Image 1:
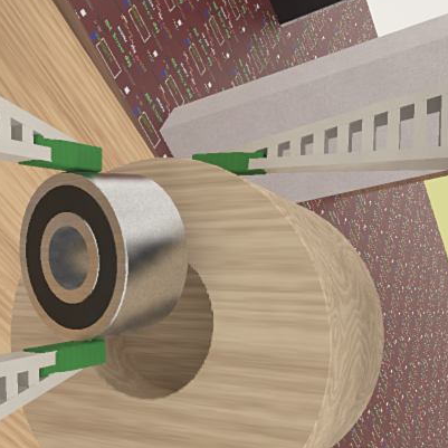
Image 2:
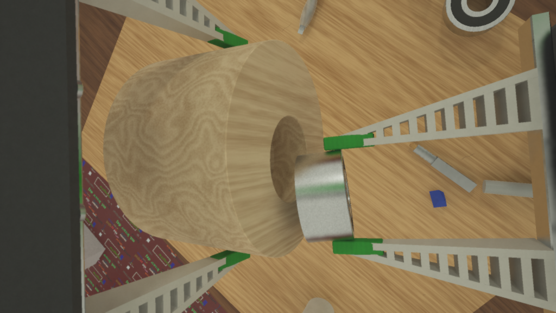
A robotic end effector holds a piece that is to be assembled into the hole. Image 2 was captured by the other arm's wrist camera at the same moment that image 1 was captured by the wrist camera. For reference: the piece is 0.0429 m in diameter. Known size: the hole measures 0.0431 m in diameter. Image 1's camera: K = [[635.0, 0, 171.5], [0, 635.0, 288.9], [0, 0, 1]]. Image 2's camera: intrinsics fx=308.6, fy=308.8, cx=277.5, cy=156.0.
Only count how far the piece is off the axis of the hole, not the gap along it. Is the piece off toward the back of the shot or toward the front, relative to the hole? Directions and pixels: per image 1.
Toward the back
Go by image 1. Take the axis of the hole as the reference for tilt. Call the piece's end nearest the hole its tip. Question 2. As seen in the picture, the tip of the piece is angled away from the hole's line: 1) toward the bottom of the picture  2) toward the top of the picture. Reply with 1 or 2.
2
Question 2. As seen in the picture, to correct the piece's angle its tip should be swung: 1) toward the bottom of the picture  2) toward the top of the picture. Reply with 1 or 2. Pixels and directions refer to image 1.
1
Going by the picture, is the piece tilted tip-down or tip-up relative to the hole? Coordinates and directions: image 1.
tip-up
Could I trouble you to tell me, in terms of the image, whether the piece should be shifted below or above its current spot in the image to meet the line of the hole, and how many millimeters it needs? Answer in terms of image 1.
Below, 19 mm
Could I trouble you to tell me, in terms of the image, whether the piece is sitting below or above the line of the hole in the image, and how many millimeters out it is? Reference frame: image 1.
Above, 19 mm
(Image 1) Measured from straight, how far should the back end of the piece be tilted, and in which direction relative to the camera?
14°, toward the camera
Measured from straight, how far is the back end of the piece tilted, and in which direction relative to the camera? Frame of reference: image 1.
14°, away from the camera
